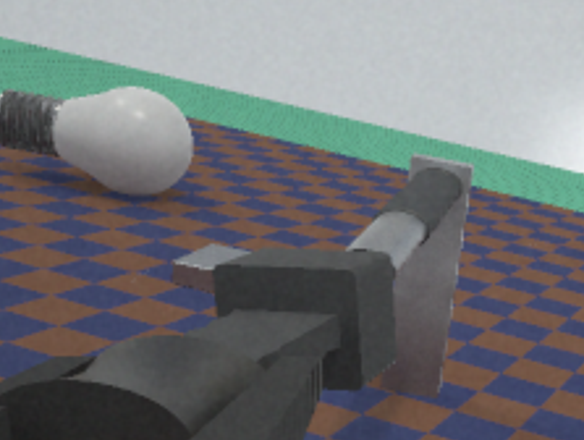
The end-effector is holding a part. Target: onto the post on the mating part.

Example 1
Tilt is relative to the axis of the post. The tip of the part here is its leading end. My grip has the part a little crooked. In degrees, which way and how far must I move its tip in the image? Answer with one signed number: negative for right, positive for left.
10°
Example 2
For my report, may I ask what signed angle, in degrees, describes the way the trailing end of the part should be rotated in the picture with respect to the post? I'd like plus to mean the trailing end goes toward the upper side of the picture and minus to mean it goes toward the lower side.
-2°
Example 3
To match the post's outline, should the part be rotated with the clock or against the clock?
with
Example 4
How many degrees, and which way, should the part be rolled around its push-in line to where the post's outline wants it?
11° clockwise.
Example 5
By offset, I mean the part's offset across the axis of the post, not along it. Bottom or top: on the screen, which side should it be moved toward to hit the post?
bottom
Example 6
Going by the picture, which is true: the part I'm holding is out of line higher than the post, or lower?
higher
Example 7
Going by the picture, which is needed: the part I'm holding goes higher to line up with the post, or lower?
lower
